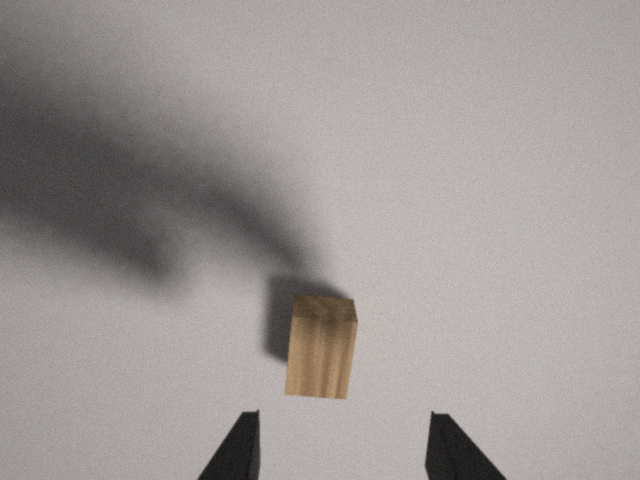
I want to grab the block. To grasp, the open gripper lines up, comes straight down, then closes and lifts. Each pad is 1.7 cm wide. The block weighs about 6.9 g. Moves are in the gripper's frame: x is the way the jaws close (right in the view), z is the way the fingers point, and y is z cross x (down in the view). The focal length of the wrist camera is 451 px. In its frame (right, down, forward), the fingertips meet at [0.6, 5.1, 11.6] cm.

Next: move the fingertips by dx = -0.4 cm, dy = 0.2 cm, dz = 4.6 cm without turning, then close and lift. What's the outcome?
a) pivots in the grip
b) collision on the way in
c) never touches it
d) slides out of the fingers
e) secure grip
e

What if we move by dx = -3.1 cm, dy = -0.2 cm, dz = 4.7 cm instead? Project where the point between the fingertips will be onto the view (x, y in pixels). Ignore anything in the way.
[248, 334]

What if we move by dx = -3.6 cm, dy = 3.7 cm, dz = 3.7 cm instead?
[233, 444]

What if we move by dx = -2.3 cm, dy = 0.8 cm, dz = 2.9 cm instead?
[266, 389]

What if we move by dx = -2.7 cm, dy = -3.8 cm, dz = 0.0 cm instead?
[234, 301]

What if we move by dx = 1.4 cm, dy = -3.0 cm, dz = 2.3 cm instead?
[393, 294]
